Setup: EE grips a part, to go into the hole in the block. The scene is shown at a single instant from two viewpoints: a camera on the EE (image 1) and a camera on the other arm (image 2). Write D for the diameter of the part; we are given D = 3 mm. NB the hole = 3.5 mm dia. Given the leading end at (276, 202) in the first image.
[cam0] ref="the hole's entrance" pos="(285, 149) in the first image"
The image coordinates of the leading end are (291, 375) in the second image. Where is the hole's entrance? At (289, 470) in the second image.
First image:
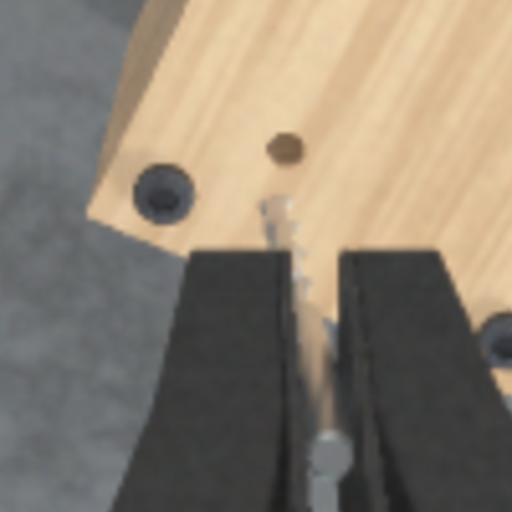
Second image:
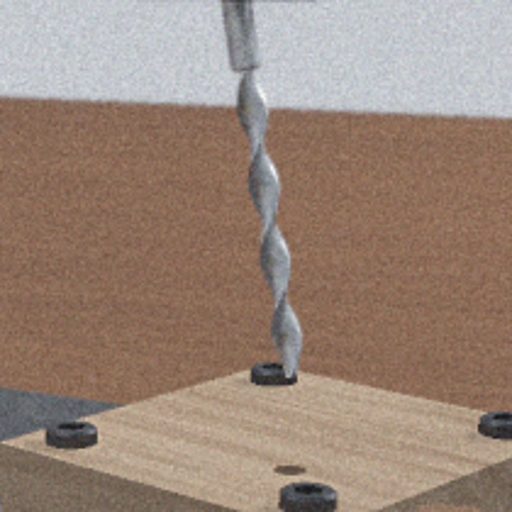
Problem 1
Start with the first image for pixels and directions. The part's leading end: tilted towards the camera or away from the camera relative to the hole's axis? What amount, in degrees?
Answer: Away, 12.0 degrees
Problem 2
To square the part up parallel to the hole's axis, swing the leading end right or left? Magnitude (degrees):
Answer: Right, 4.4 degrees
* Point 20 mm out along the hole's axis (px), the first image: (279, 257)
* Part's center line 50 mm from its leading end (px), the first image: (323, 421)
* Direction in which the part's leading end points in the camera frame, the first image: [-0.02, -0.27, 0.96]
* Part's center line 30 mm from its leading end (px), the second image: (247, 77)
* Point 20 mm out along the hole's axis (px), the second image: (296, 279)
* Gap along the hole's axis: 10.3 mm
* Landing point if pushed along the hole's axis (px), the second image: (288, 471)
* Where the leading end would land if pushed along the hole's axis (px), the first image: (279, 149)
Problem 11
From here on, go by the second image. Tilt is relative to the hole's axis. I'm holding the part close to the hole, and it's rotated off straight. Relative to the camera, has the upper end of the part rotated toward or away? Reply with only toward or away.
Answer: away
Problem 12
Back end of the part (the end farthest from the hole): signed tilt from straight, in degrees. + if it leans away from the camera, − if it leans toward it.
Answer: 7.7°
